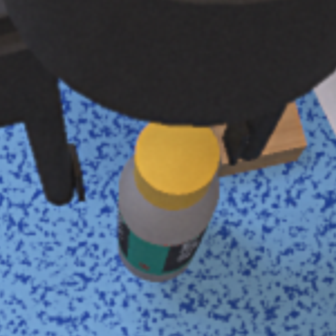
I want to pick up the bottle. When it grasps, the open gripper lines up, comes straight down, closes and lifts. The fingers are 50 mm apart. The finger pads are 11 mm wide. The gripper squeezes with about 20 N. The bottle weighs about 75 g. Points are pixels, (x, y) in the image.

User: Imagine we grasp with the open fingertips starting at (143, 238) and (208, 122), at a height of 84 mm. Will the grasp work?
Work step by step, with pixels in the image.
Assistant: Way in: clear.
The fingers overlap it by 21 mm from their tips.
Width at the pads: 29 mm
Once gripped, the pads press on it about 20° from head-on.
Weight: about 75 g
Center of mass: (163, 211), 1 mm horizontally from the middle of where it's gripped
The pads can hold that.
Answer: Yes
